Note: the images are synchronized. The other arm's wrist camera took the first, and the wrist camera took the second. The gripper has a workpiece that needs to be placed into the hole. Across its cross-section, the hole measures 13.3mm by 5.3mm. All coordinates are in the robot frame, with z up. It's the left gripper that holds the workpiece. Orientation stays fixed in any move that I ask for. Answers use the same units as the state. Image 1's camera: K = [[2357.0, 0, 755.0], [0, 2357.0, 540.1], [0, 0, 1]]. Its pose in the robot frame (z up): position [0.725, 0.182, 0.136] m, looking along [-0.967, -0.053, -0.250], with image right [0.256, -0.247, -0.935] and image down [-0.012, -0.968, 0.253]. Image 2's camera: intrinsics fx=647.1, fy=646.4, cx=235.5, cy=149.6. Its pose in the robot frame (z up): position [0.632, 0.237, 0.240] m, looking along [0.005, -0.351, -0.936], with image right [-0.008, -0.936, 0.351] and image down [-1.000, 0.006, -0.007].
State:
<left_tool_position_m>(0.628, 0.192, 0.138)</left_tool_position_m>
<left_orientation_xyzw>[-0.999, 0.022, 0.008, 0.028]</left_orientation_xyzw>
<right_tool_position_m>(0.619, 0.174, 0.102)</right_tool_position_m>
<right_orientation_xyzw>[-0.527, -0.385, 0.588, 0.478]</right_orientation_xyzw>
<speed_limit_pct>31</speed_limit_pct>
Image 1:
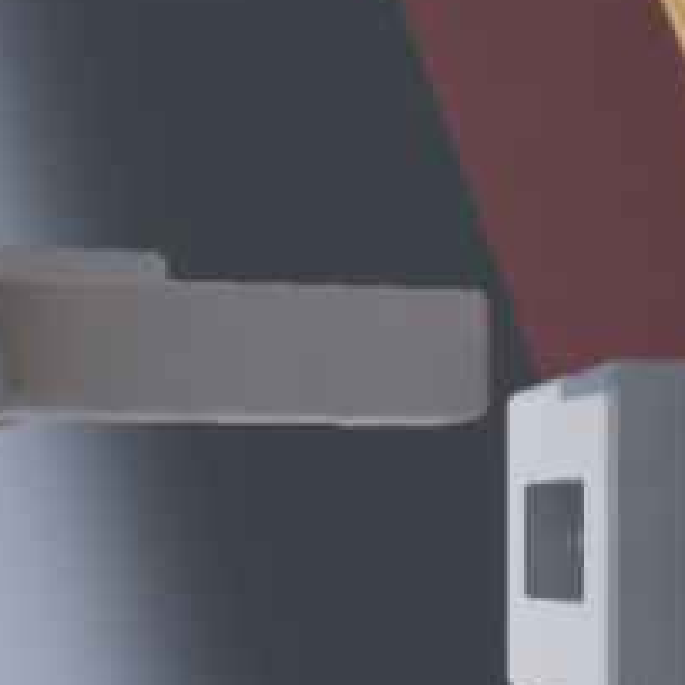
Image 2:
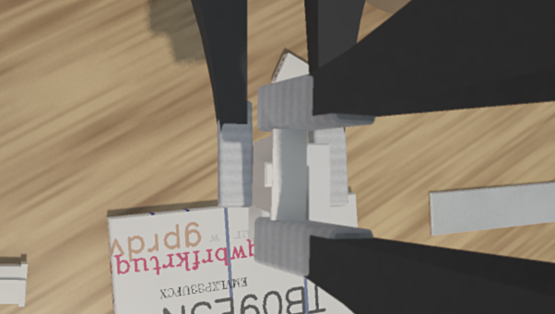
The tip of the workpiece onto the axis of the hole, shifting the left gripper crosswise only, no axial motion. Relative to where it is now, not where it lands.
(-0.005, -0.007, 0.002)
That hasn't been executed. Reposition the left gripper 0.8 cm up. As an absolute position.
(0.628, 0.192, 0.146)
